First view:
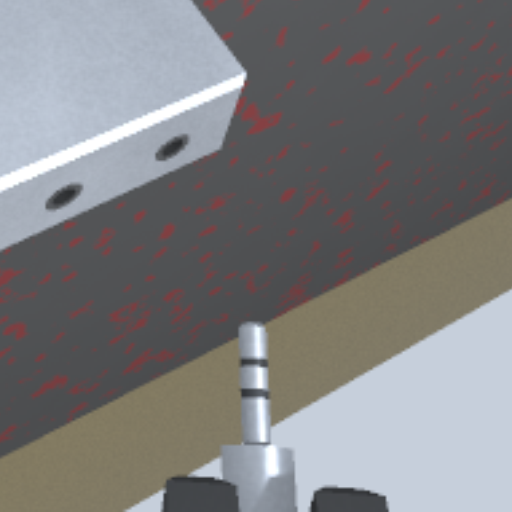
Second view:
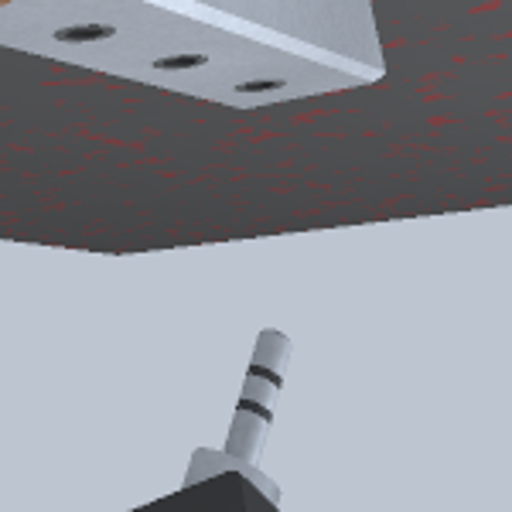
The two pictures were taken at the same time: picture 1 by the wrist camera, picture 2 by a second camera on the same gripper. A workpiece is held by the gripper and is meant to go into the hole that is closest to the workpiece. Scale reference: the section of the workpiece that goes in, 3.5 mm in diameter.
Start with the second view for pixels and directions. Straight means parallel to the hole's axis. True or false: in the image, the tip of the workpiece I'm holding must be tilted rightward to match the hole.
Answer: False
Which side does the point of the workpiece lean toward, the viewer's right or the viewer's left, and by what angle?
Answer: The viewer's right, 25°
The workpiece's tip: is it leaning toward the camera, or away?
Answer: away
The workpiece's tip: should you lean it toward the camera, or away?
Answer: toward
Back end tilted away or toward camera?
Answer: toward
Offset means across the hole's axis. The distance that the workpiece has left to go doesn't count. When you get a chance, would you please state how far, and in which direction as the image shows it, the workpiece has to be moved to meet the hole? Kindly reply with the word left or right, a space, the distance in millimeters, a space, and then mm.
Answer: right 3 mm
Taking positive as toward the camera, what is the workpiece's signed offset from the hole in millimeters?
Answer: +3 mm
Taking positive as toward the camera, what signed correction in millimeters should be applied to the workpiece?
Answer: -3 mm
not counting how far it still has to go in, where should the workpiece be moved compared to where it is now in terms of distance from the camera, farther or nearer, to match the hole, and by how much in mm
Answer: farther, 3 mm
